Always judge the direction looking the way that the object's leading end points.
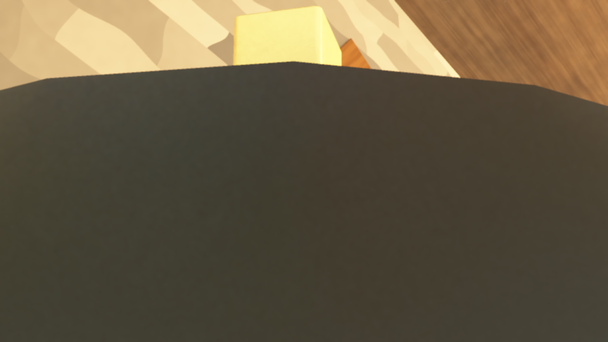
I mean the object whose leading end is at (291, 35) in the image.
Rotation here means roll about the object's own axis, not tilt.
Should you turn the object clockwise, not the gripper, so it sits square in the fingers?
yes
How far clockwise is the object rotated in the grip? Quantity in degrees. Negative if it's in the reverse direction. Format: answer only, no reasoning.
-16
